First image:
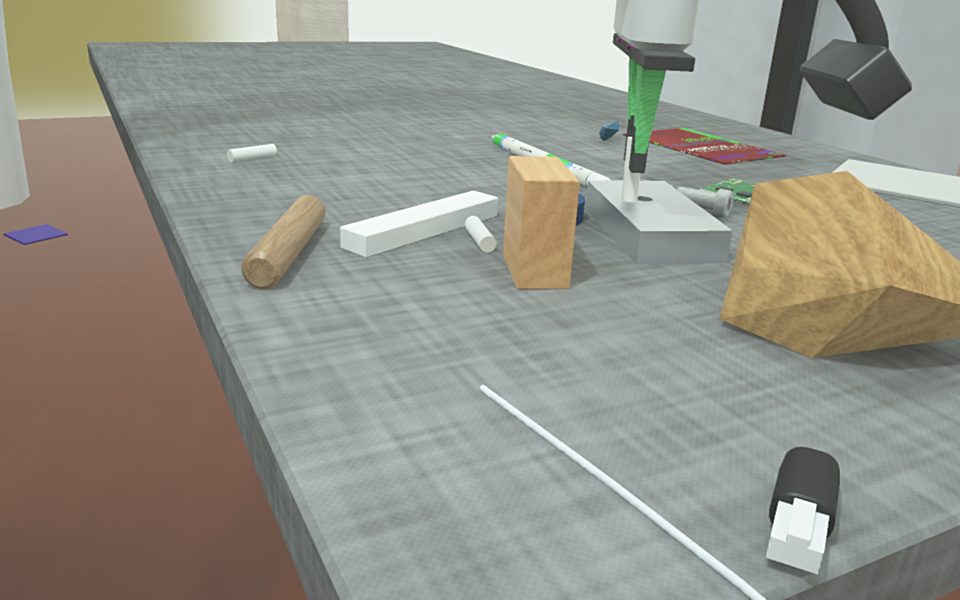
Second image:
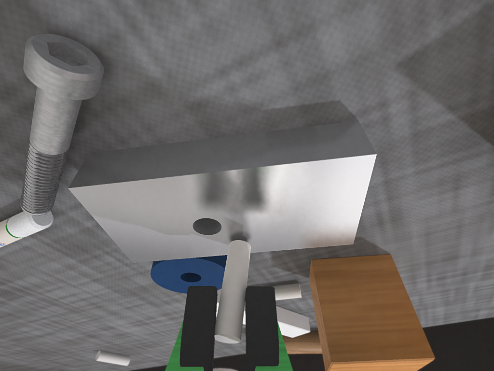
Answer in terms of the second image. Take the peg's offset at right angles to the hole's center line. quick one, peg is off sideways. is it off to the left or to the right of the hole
to the right
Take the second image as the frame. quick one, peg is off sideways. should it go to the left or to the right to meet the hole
to the left
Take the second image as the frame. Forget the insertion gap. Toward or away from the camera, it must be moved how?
Toward the camera
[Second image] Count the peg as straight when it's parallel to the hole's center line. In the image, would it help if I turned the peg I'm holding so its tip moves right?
No
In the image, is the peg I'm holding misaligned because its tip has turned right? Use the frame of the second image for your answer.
Yes
